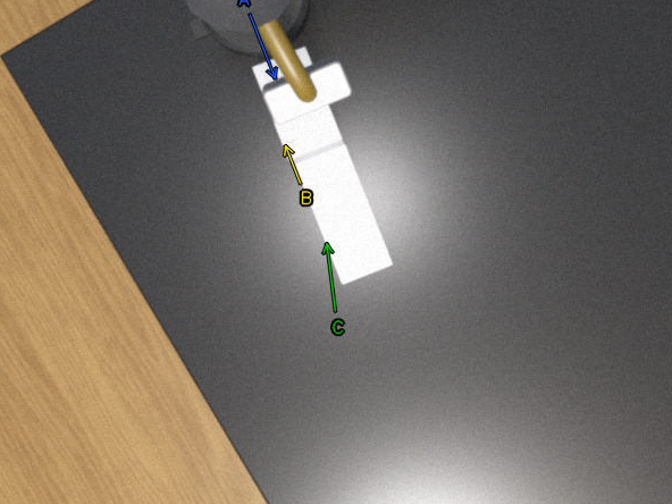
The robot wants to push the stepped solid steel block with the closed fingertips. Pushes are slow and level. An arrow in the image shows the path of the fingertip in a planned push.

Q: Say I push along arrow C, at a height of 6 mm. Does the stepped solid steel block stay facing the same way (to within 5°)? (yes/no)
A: yes
